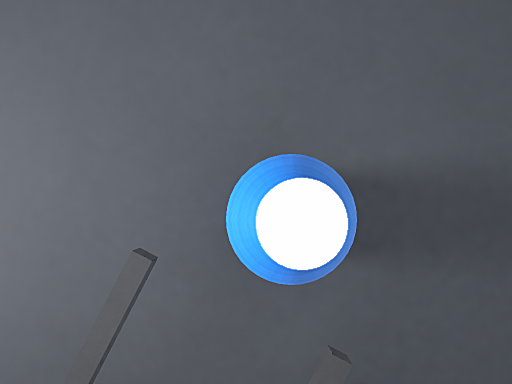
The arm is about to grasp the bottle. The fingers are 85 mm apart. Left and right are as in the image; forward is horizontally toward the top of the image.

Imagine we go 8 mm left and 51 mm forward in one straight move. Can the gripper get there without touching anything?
No
